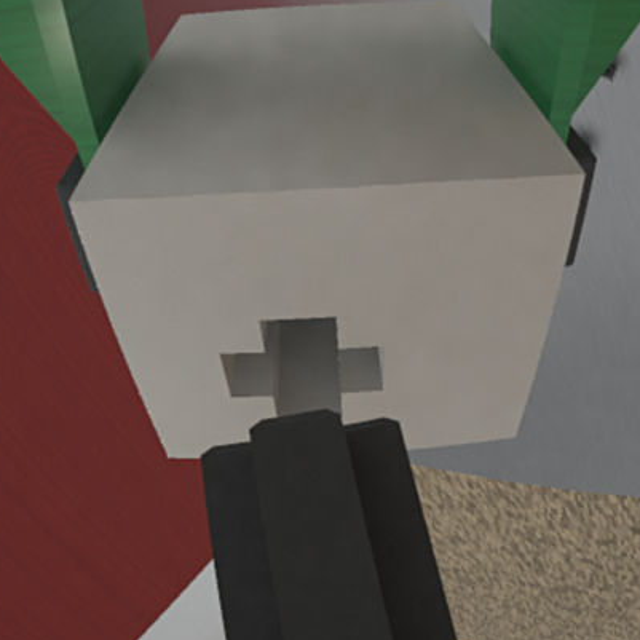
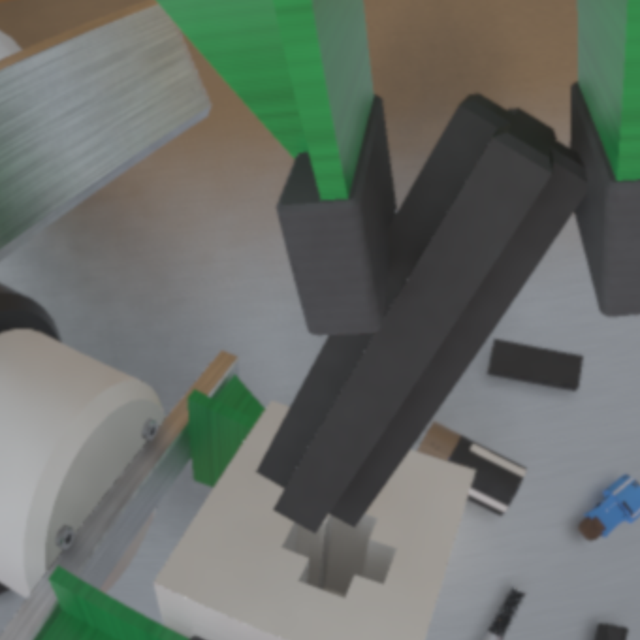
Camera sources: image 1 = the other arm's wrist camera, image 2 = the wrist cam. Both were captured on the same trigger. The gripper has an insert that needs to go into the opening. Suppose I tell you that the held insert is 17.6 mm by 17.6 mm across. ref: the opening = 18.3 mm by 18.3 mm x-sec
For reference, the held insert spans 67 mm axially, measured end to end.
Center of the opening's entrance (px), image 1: (304, 373)
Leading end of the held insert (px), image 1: (301, 441)
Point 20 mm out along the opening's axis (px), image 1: (306, 532)
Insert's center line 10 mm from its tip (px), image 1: (321, 545)
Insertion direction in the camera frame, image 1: [-0.05, -0.53, 0.84]
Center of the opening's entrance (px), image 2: (339, 548)
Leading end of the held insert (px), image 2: (309, 489)
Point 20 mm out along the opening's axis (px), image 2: (350, 478)
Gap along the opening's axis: 13 mm
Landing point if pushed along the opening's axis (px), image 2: (305, 535)
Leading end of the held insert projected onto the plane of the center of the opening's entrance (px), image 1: (300, 337)
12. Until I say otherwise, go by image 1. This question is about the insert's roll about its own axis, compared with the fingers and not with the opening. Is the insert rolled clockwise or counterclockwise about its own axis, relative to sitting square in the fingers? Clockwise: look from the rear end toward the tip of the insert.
Clockwise
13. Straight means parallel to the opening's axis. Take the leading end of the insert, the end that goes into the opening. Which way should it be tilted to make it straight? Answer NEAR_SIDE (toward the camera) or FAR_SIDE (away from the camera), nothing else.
FAR_SIDE
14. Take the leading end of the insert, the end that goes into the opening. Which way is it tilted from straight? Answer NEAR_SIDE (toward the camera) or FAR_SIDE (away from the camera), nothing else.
NEAR_SIDE
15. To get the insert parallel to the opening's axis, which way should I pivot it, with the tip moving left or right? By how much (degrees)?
9° right
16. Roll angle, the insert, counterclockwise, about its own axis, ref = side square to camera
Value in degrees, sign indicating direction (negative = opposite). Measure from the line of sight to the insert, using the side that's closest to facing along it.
+1
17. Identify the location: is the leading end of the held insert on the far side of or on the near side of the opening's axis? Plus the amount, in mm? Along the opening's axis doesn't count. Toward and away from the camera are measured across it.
6 mm to the near side
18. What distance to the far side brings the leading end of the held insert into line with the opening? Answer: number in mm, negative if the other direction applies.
+6
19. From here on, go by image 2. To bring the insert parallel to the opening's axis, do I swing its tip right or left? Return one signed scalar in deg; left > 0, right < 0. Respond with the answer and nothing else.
-17
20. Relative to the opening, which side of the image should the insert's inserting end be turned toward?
Right
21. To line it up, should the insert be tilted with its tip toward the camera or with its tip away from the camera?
Tilt it 4° with its tip away from the camera.
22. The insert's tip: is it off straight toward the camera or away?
Toward, by 4°.
